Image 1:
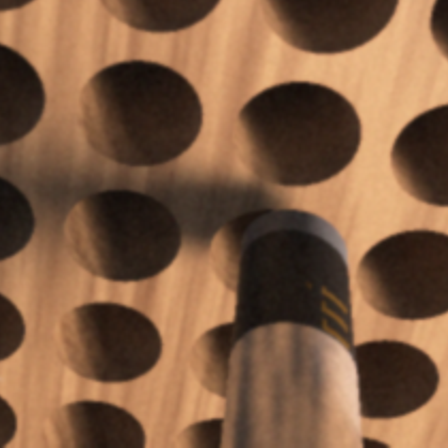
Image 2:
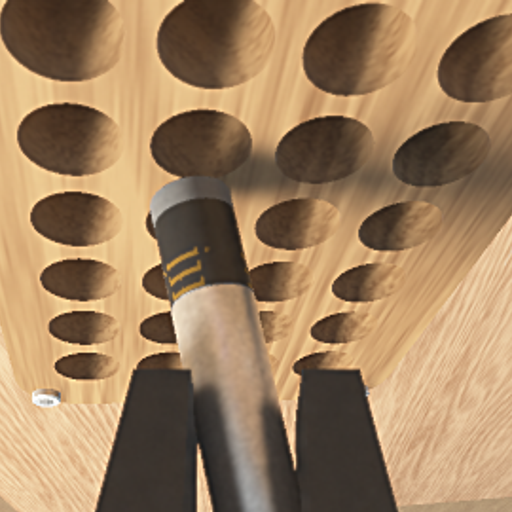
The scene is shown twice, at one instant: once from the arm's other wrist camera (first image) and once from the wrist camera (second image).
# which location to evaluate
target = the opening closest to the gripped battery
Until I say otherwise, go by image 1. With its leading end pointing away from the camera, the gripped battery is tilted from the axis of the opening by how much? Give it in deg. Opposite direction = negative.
5

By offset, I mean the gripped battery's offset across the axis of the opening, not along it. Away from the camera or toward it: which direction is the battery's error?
Toward the camera.

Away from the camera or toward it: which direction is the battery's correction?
Away from the camera.

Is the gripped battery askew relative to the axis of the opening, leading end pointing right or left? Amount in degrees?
Right, 7°

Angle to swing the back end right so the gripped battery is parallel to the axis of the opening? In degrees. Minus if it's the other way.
7
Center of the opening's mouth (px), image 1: (268, 256)
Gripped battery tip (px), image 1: (293, 250)
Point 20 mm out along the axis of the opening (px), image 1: (290, 430)
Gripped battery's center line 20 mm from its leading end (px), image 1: (291, 422)
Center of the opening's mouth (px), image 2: (201, 146)
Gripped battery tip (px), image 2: (189, 198)
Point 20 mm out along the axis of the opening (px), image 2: (212, 287)
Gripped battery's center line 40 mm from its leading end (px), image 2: (255, 496)
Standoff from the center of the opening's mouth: 4.0 mm
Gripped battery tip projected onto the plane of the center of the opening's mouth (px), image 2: (187, 172)
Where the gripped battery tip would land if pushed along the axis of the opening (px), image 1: (289, 222)

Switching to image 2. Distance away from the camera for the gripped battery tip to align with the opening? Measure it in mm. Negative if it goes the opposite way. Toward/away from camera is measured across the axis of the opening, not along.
-4.7

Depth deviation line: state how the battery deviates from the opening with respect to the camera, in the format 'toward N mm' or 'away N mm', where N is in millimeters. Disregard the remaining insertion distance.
away 4.7 mm
